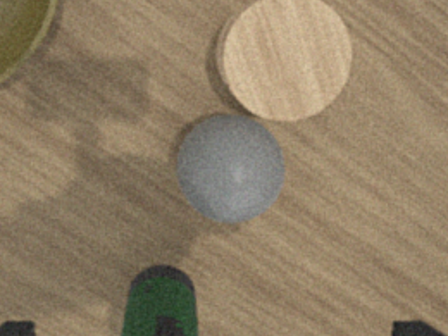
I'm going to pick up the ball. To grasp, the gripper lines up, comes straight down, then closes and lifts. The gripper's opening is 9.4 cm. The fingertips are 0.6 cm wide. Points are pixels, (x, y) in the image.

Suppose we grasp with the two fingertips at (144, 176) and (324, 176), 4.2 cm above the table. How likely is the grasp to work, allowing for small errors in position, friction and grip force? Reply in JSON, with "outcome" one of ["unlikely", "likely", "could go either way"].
{"outcome": "could go either way"}
